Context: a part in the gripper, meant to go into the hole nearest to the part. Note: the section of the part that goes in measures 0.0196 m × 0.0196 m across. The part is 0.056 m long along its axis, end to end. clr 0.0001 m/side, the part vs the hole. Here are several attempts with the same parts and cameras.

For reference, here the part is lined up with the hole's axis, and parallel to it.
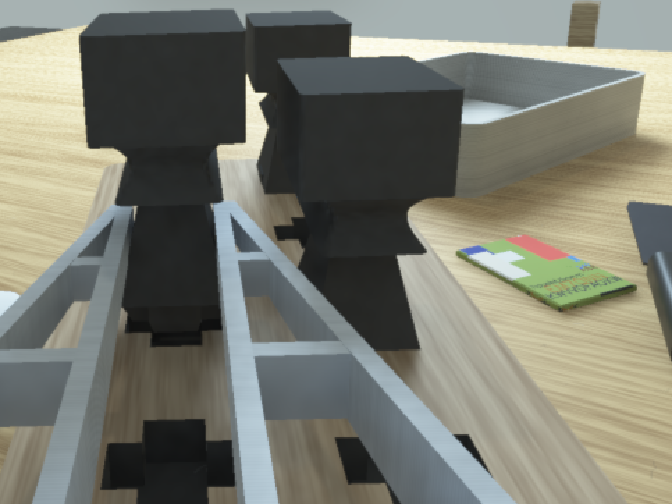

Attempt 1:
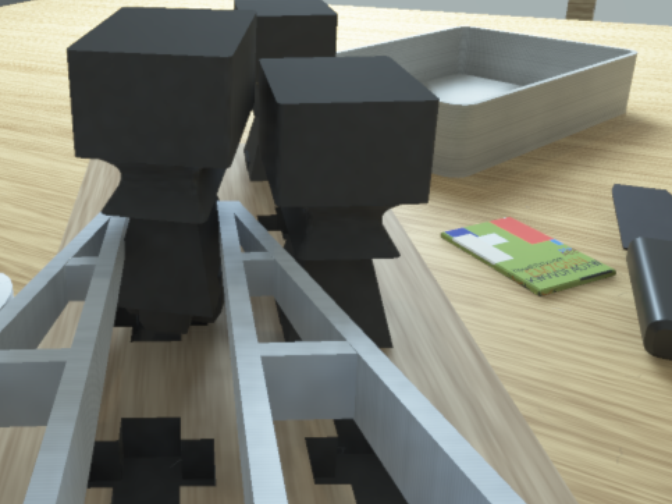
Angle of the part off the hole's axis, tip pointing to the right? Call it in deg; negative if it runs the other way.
0

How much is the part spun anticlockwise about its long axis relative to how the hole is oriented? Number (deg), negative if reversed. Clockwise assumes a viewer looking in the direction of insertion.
-12

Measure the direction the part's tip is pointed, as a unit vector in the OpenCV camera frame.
[0.01, 0.91, 0.41]

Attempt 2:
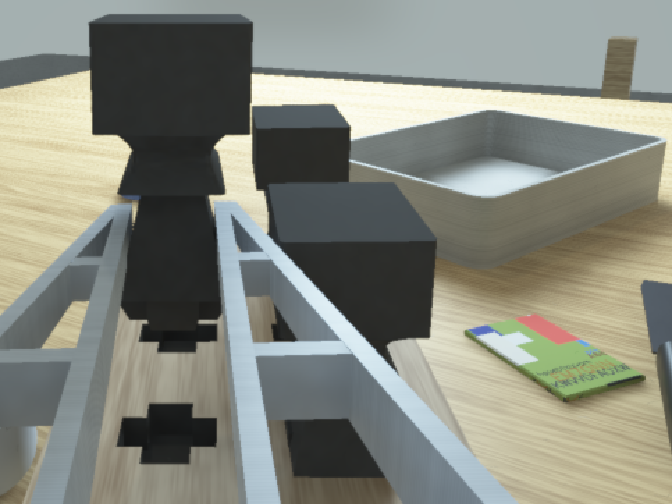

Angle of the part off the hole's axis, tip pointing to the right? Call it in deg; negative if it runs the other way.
-2

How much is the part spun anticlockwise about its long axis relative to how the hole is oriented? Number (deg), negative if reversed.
2

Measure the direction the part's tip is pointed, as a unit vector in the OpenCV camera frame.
[0.00, 0.97, 0.25]

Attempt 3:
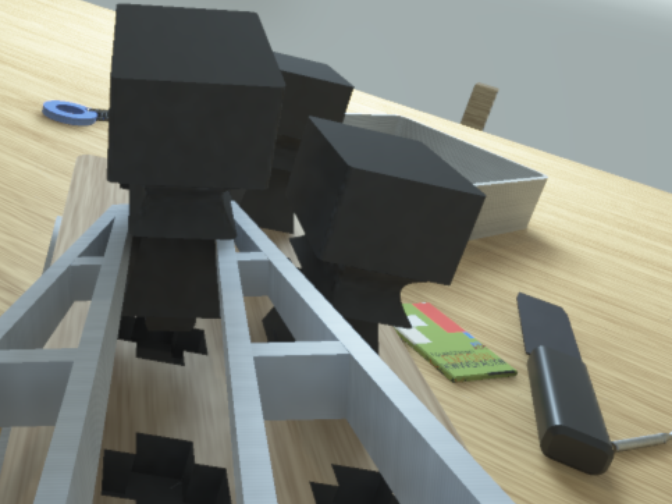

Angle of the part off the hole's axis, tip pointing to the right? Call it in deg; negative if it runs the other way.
7

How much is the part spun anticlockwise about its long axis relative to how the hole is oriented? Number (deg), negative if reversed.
1

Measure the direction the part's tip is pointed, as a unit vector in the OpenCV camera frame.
[-0.08, 0.85, 0.52]

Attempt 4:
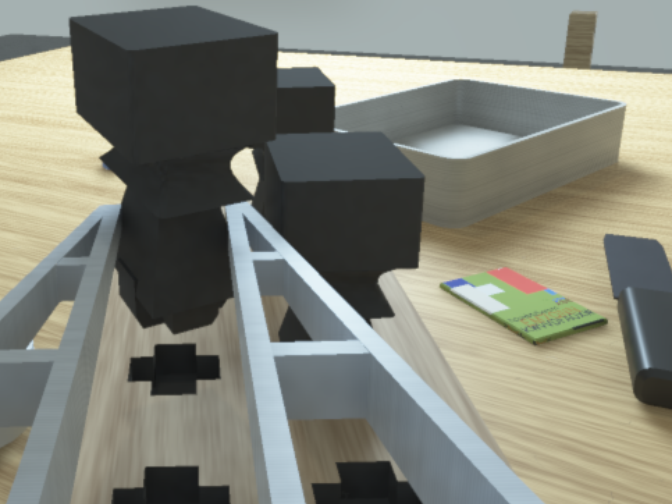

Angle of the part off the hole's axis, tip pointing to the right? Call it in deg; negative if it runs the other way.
0

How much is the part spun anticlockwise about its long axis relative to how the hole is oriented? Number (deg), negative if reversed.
24

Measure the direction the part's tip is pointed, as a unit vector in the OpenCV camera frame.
[0.02, 0.93, 0.37]

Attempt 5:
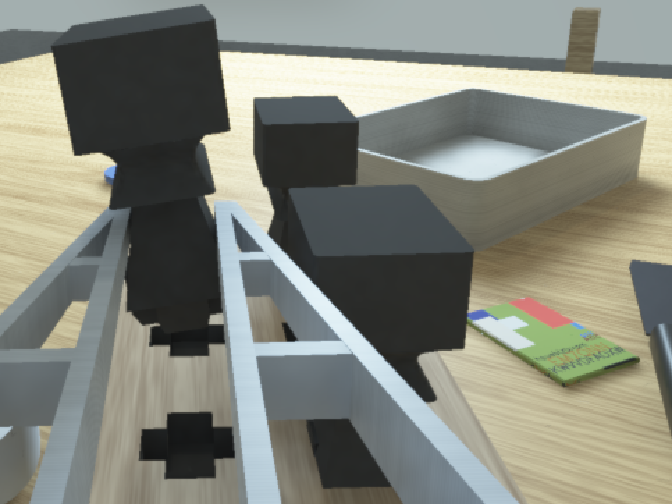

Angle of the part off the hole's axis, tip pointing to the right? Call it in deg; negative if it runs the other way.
7

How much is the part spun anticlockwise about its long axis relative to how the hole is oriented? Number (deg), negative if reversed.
2

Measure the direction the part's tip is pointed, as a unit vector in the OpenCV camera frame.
[0.16, 0.94, 0.29]

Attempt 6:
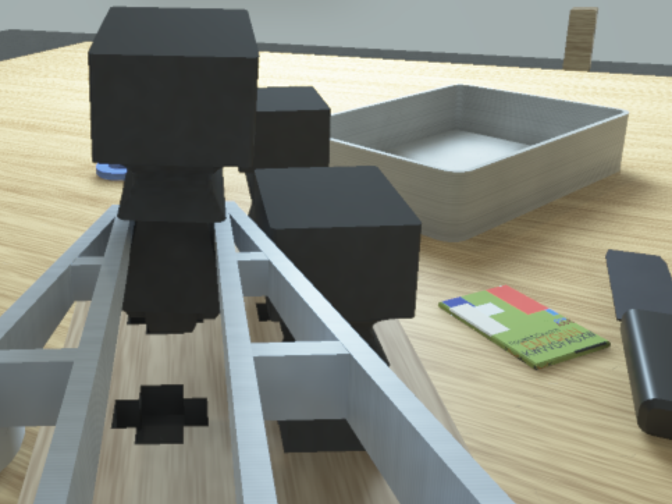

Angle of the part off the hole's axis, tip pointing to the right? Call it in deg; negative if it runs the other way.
-3

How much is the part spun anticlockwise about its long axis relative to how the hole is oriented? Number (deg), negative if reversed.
-1

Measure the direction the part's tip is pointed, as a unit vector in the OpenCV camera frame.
[-0.02, 0.91, 0.42]

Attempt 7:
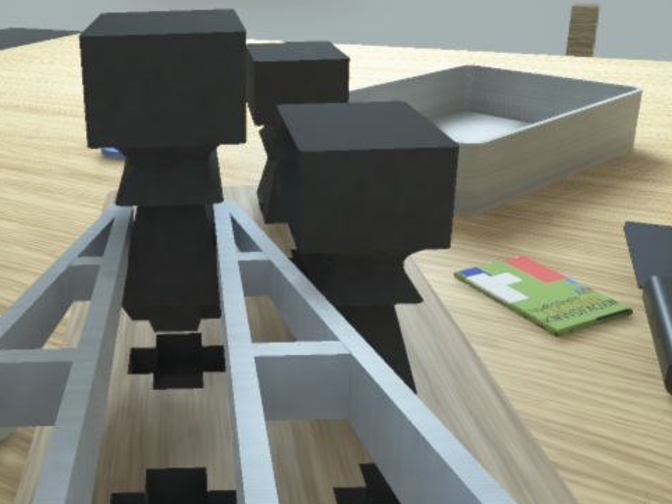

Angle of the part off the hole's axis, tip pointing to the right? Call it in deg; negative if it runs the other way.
0

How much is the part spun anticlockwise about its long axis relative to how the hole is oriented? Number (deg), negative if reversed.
0

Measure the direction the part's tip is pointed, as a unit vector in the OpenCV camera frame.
[0.03, 0.95, 0.31]
